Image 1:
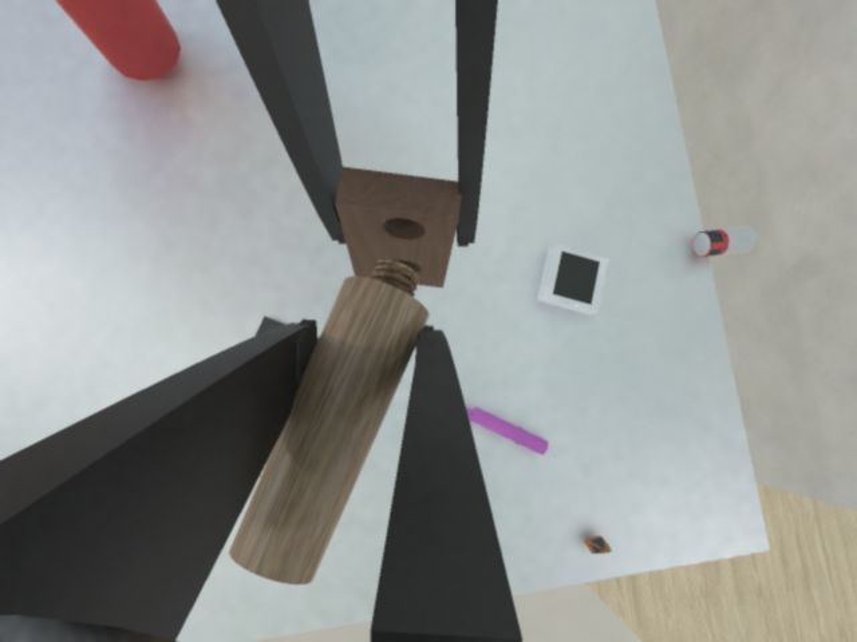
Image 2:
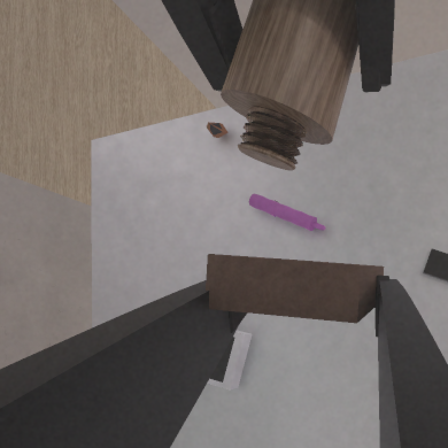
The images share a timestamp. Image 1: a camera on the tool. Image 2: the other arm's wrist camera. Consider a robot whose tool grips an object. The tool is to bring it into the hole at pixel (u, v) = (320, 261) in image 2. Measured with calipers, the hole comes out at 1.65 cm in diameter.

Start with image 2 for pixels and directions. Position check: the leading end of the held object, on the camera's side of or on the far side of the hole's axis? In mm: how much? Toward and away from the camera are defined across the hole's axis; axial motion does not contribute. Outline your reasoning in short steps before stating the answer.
Image 2: tip at (266, 160), hole at (320, 261)
Image 1: tip at (398, 271), hole at (403, 269)
Let g be the gap along the axis, d the offset away from image 2's camera, and s the offset to the right in image 2
s ≈ -19.1 mm
In image 2 it looks 25.9 mm out along the axis: 1.0 g = 25.9
In image 1 it looks 1.0 mm out along the axis: 0.91 g + 0.39 d + 0.16 s = 1.0
Solving: g = 25.9 mm, d = -50.0 mm
=> Camera's side, 50.0 mm
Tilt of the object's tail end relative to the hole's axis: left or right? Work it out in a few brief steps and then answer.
Tip at (266, 160)
30 mm back along its center line: (300, 49)
If it were straight, that would be at (274, 45)
The difference has a component of 27.4 px right
At about 3.96 px/mm, that's 27.4 / 3.96 = 6.9 mm
Its tail end leans asin(6.9 / 30) = 13° that way, so its tip points left
=> Right
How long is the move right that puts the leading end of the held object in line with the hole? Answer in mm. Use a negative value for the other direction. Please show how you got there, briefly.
Tip at (266, 160), hole at (320, 261)
Gap along the axis ≈ 26.0 mm
Pushed straight in, it lands at (260, 257)
Its miss has a component of 57.2 px left
Scale that way ≈ 2.99 px/mm
Offset = 57.2 / 2.99 = 19.1 mm
=> 19.1
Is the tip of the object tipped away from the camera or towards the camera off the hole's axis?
Away
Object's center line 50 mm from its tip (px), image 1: (336, 415)
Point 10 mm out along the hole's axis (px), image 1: (401, 288)
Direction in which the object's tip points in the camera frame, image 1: [0.35, -0.89, 0.30]
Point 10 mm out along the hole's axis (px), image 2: (321, 237)
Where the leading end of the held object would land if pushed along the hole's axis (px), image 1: (408, 204)
